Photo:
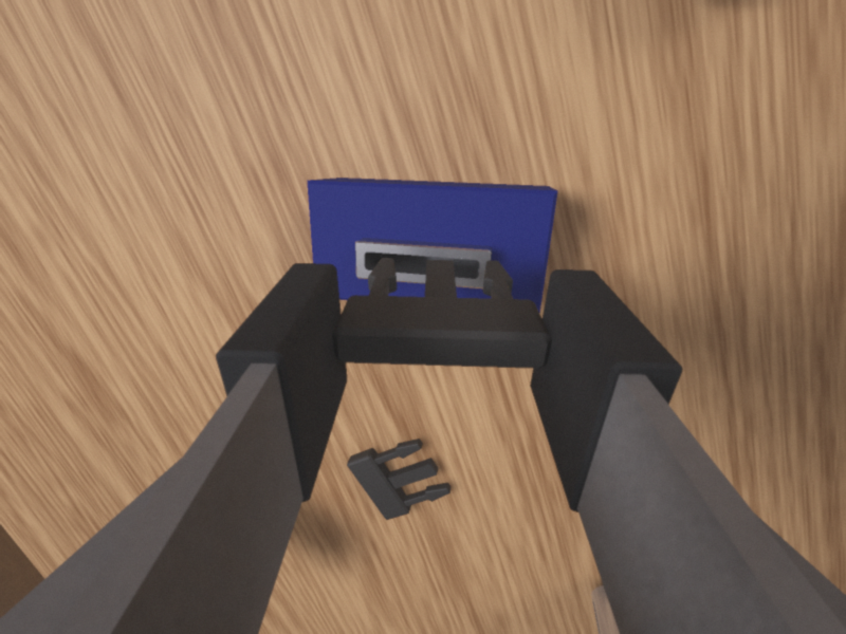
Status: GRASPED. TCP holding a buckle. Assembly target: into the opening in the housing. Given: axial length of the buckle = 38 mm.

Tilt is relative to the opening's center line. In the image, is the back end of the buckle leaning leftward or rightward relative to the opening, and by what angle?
Rightward, 9.4°
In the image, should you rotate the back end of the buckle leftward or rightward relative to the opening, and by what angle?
Leftward, 9.4°
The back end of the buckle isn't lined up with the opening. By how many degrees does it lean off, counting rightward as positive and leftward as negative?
+9.4°
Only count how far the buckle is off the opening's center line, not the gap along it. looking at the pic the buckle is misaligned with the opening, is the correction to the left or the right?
to the left
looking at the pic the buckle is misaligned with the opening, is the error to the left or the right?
to the right
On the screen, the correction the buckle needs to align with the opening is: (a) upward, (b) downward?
(b) downward
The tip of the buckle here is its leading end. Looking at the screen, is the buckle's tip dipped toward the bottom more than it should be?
No
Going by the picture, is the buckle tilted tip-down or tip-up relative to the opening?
tip-up
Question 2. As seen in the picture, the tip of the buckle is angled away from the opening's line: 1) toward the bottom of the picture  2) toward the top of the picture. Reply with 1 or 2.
2
